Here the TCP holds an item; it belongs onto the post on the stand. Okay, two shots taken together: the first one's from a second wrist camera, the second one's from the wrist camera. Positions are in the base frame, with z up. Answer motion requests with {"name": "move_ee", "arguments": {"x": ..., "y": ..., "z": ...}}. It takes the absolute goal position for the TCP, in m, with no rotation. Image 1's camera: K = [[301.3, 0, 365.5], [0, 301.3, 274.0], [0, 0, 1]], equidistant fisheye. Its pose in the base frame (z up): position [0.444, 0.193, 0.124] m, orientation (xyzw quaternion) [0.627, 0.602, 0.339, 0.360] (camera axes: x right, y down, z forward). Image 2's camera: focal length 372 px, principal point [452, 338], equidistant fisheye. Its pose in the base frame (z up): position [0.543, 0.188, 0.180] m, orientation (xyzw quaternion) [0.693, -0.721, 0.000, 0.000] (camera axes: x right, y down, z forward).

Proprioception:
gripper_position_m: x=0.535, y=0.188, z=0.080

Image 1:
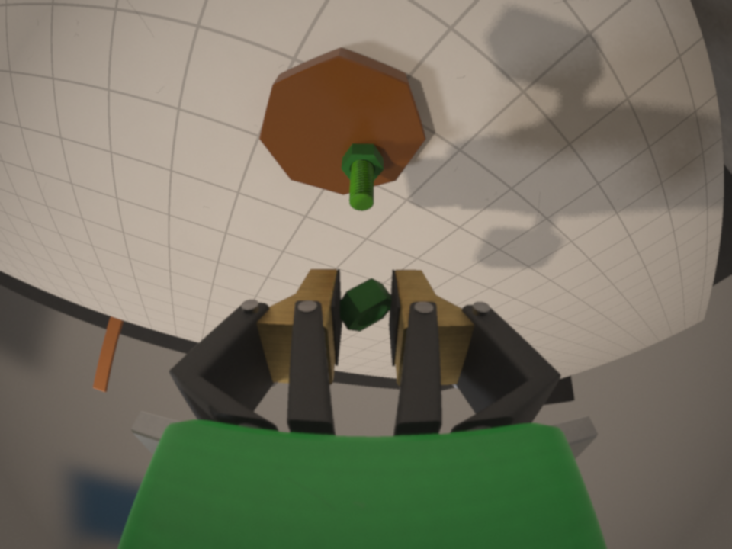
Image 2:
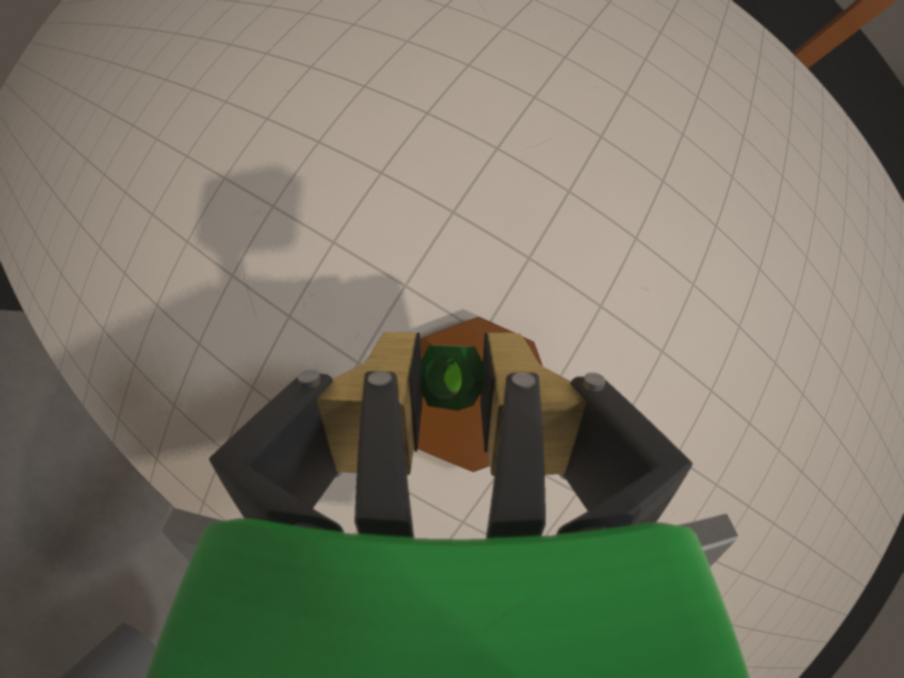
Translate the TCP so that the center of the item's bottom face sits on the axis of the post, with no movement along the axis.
{"name": "move_ee", "arguments": {"x": 0.530, "y": 0.189, "z": 0.080}}
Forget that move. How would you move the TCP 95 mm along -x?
{"name": "move_ee", "arguments": {"x": 0.440, "y": 0.188, "z": 0.080}}
